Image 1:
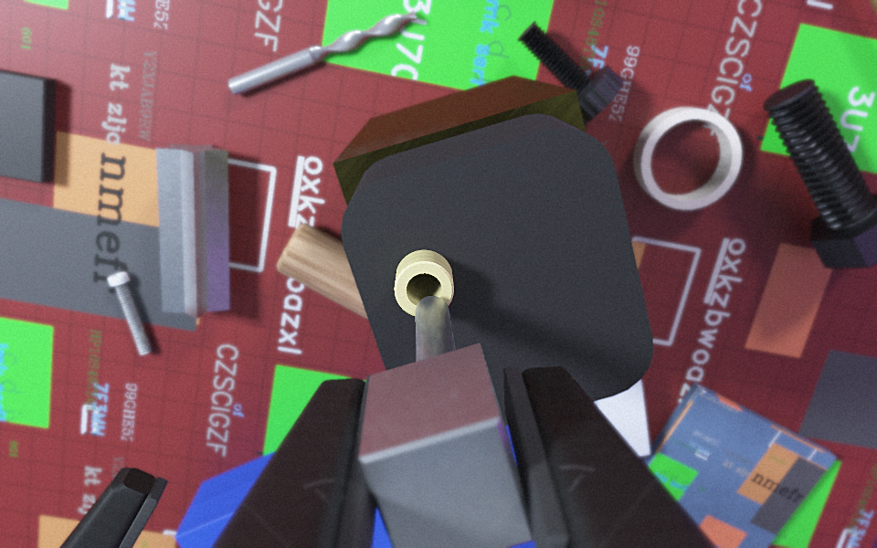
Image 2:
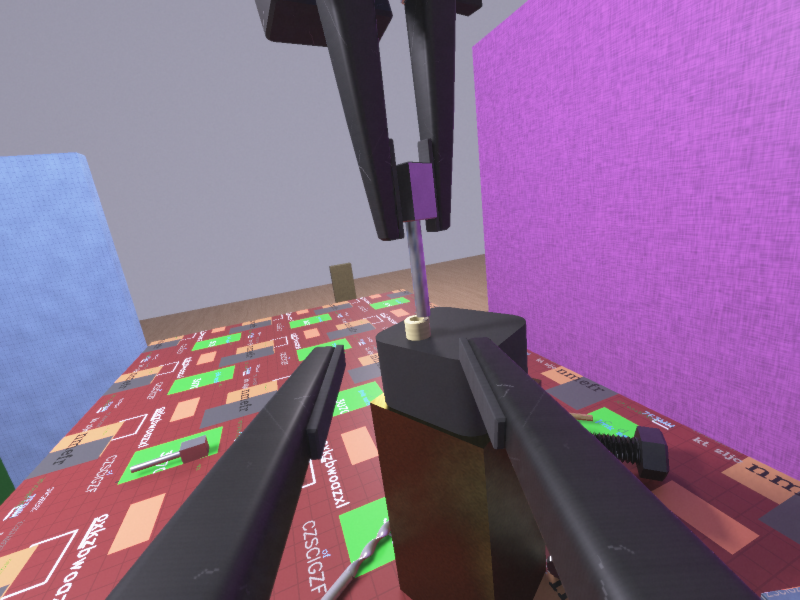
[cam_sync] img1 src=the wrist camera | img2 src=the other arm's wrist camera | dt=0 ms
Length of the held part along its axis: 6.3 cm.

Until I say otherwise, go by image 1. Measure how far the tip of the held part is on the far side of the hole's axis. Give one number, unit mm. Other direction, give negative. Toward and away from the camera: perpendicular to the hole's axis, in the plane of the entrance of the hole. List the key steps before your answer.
Image 1: tip at (432, 311), hole at (424, 290)
Image 2: tip at (423, 315), hole at (416, 318)
Let g be the gap along the axis, d the offset away from image 1's camera, and s the offset to the right in image 1
s ≈ 1.4 mm
In image 1 it looks 4.0 mm out along the axis: 0.31 g + 0.95 d - 0.02 s = 4.0
In image 2 it looks 1.1 mm out along the axis: 0.95 g - 0.27 d + 0.18 s = 1.1
Solving: g = 1.9 mm, d = 3.6 mm
Answer: 3.6
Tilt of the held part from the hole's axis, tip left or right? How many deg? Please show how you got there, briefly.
Tip at (432, 311)
50 mm back along its center line: (444, 440)
If it were straight, that would be at (436, 454)
The difference has a component of 8.2 px right
At about 8.35 px/mm, that's 8.2 / 8.35 = 1.0 mm
Its back end leans asin(1.0 / 50) = 1° that way, so its tip points left
Answer: 1° left
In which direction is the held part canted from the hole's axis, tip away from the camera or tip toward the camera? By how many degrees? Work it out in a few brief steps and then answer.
Tip at (432, 311)
50 mm back along its center line: (444, 440)
If it were straight, that would be at (436, 454)
The difference has a component of 13.7 px toward the camera
At about 7.4 px/mm, that's 13.7 / 7.4 = 1.9 mm
Its back end leans asin(1.9 / 50) = 2° that way, so its tip points away from the camera
Answer: 2° away
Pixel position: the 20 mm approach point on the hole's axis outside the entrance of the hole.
(424, 329)
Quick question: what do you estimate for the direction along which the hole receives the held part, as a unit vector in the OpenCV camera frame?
[-0.02, -0.29, 0.96]
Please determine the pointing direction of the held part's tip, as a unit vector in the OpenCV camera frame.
[-0.04, -0.26, 0.97]
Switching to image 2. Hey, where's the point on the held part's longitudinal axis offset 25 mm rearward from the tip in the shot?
(417, 259)
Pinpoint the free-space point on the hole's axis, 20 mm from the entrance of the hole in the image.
(411, 275)
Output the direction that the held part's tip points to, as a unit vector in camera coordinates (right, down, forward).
[0.13, 0.97, 0.21]
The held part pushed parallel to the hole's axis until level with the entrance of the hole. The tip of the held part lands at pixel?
(424, 319)
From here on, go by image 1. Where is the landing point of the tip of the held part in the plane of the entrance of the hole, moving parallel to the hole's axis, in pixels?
(432, 308)
